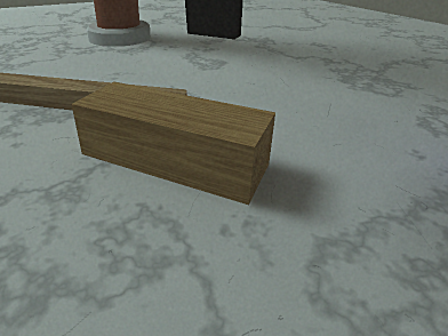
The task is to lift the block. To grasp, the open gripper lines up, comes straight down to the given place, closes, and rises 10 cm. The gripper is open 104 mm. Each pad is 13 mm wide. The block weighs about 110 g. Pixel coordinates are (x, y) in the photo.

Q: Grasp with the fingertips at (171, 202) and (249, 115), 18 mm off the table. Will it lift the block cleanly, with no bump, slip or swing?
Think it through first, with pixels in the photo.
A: Way in: clear.
The fingers overlap it by 20 mm from their tips.
Width at the pads: 42 mm
Once gripped, the pads press on it head-on.
Weight: about 110 g
Center of mass: (171, 134), 33 mm horizontally from the middle of where it's gripped
The pads can hold that.
Answer: Yes
